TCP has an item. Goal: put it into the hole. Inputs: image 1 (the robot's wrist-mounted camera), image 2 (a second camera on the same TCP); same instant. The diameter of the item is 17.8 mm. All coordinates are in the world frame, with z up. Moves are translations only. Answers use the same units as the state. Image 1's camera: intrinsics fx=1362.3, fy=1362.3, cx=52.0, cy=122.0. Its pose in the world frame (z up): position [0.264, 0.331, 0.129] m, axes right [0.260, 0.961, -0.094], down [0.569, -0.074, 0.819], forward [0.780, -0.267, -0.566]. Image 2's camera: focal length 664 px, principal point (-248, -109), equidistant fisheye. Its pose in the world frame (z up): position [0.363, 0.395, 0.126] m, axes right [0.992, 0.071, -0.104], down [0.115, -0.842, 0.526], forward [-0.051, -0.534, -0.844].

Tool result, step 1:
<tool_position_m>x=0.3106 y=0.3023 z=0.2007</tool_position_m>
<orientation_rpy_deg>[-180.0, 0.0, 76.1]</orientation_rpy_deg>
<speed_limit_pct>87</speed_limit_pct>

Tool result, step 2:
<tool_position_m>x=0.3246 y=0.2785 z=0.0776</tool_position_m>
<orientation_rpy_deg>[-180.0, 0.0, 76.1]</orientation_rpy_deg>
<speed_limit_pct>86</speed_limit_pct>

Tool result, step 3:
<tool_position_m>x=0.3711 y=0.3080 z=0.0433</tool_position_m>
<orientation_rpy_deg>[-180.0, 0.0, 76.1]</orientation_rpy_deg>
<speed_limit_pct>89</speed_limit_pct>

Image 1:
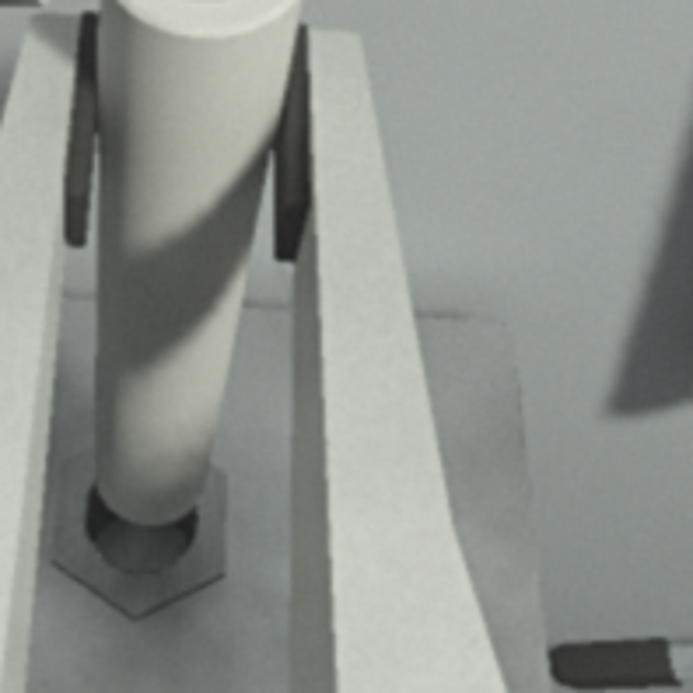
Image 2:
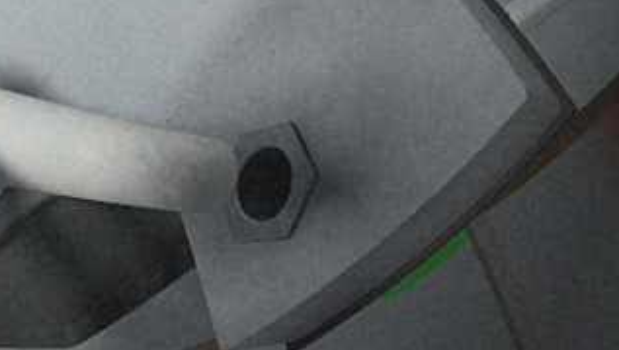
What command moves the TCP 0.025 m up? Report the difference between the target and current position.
x=0.0000 y=0.0000 z=0.0250
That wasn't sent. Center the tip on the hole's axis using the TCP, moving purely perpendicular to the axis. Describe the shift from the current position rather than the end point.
x=-0.0004 y=-0.0018 z=-0.0009
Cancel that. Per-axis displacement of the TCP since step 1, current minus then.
x=0.0605 y=0.0057 z=-0.1574
